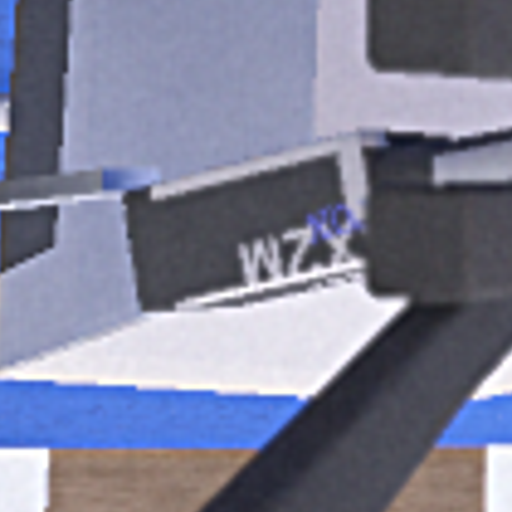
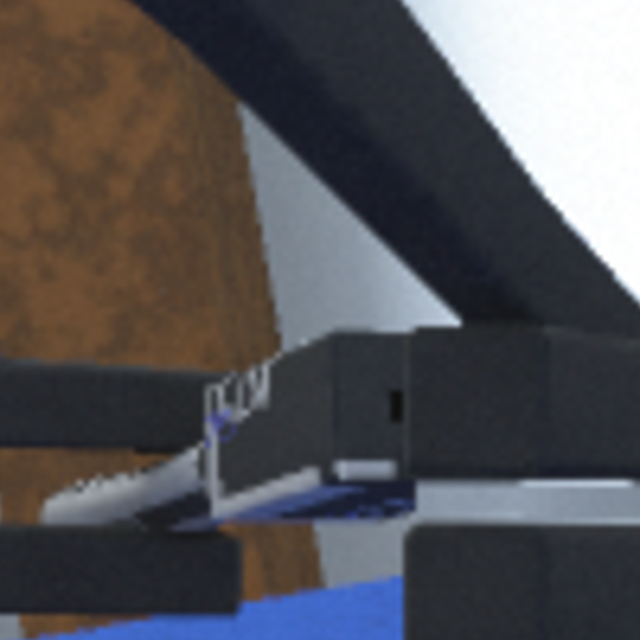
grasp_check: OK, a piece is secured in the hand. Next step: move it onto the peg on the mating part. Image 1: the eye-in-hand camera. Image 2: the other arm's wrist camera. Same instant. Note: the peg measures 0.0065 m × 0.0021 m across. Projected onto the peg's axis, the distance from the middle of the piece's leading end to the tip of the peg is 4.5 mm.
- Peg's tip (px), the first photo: (131, 180)
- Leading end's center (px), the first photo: (183, 251)
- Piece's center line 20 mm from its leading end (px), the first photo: (379, 202)
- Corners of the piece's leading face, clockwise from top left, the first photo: (118, 191), (226, 193), (245, 306), (137, 313)
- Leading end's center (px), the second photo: (434, 406)
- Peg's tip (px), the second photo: (456, 500)
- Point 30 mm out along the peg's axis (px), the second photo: (231, 498)
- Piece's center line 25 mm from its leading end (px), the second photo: (293, 456)
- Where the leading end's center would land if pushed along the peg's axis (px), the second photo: (471, 404)
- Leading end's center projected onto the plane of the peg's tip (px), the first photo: (146, 254)
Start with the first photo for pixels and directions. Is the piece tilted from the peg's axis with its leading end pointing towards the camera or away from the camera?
Towards
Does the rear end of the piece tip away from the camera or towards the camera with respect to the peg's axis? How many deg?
9 degrees away
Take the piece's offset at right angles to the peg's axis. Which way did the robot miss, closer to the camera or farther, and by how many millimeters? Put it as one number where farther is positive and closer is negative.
+1 mm
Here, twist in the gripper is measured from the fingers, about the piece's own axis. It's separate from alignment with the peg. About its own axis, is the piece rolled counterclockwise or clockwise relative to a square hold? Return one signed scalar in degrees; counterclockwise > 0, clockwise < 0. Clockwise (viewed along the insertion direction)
-2
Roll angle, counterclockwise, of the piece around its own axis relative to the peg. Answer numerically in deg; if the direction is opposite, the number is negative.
0
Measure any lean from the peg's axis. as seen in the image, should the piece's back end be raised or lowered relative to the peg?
it should be lowered.
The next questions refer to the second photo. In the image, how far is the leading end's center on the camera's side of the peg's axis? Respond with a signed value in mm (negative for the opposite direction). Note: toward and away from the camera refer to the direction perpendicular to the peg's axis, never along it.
-1
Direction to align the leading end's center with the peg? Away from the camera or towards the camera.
Towards
